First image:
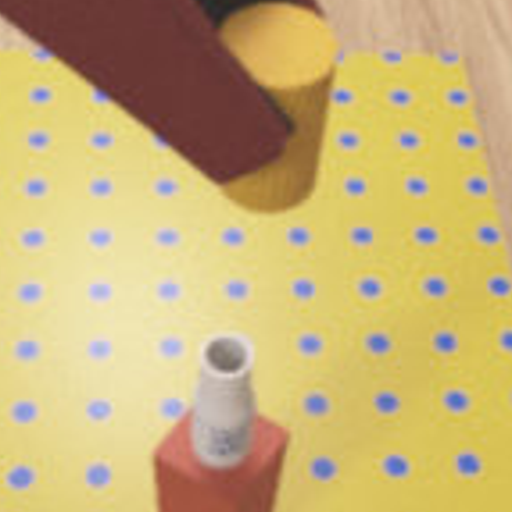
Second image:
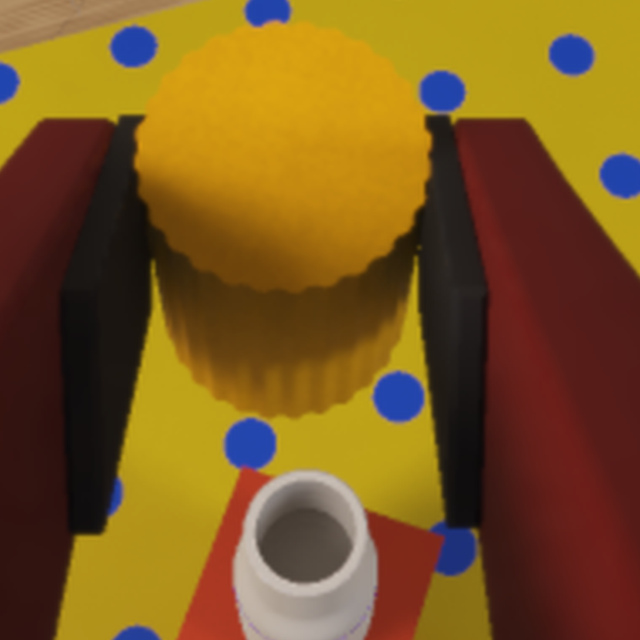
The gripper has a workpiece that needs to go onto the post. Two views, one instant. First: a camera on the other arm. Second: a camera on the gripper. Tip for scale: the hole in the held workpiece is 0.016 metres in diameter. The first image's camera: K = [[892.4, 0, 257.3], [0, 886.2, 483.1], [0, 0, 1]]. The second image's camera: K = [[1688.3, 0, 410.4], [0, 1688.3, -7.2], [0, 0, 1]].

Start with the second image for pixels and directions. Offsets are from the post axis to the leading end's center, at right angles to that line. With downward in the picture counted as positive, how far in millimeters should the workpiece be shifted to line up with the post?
+5.6 mm
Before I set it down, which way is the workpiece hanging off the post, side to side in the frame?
Left
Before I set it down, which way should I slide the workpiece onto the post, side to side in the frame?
Right
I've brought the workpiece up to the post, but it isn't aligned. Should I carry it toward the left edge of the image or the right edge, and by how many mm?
The right edge, 1.9 mm
